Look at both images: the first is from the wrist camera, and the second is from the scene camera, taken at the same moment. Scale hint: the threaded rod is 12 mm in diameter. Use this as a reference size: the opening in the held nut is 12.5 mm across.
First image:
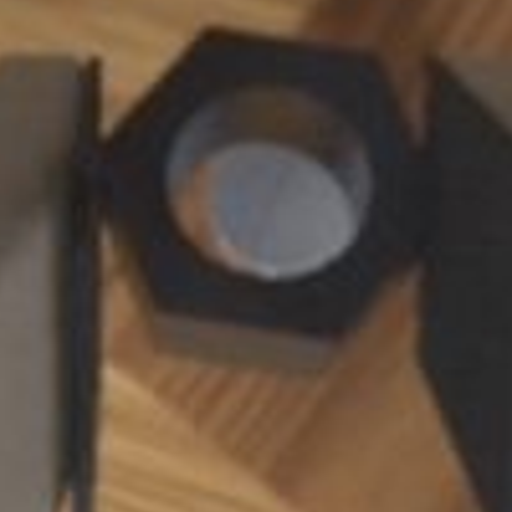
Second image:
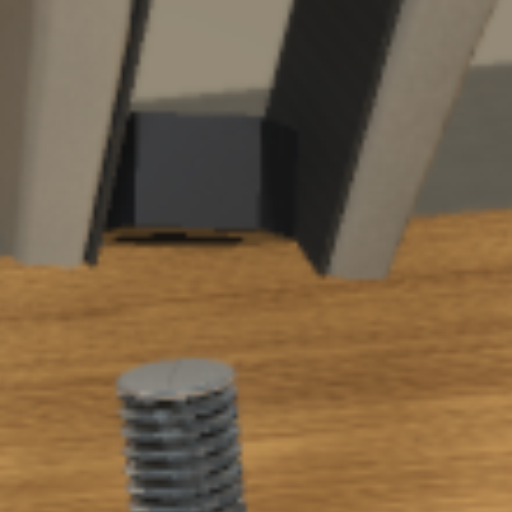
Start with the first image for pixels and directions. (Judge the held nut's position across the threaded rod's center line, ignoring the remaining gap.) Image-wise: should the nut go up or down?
Up
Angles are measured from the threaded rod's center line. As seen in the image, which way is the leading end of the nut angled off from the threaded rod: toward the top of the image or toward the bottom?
bottom
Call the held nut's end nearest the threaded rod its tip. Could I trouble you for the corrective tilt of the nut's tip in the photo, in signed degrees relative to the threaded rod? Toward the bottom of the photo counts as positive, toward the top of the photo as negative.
-14°
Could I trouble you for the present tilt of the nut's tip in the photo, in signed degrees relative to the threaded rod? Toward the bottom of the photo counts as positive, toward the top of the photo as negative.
+14°
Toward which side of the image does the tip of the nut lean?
Left
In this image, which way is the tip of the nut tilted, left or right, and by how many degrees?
Left, 11 degrees
